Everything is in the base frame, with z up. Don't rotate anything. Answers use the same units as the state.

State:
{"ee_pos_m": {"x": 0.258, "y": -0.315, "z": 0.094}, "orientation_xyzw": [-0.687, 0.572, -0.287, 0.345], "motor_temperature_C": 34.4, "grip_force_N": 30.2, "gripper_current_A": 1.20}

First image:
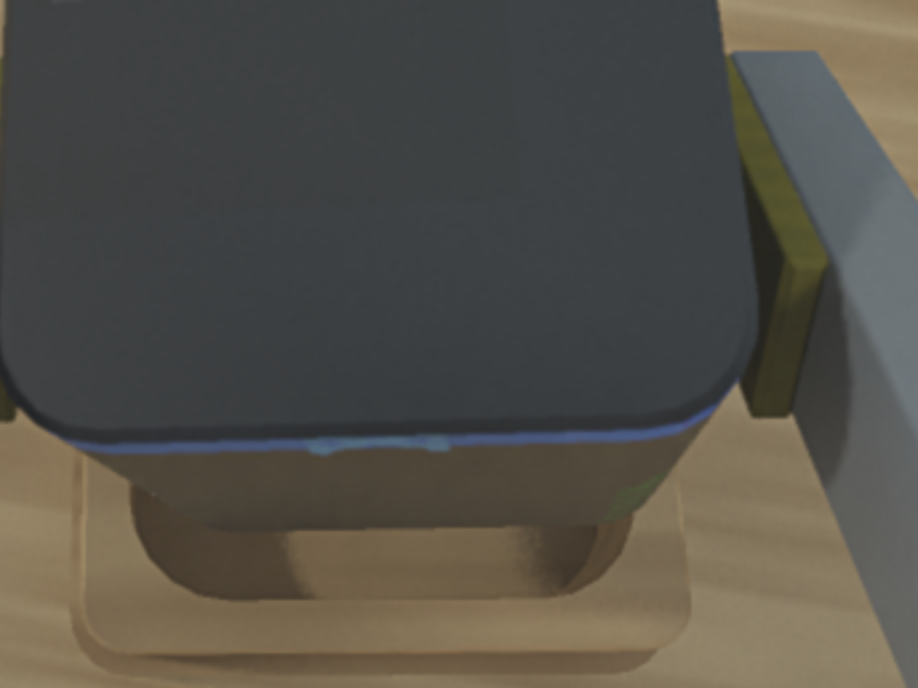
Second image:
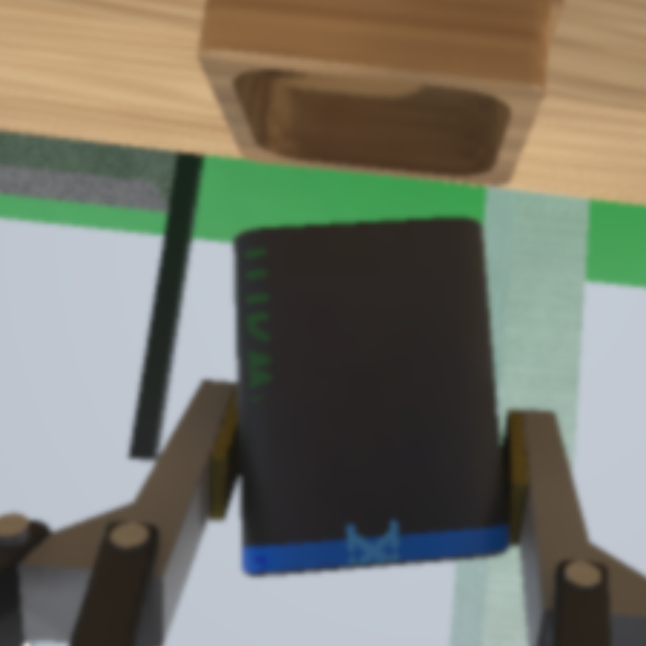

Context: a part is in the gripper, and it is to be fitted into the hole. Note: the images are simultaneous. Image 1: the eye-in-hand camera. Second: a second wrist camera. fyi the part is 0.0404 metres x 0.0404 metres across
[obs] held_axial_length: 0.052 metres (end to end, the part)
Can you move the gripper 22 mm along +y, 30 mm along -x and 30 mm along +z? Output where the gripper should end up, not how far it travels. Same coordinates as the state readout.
{"x": 0.228, "y": -0.293, "z": 0.124}
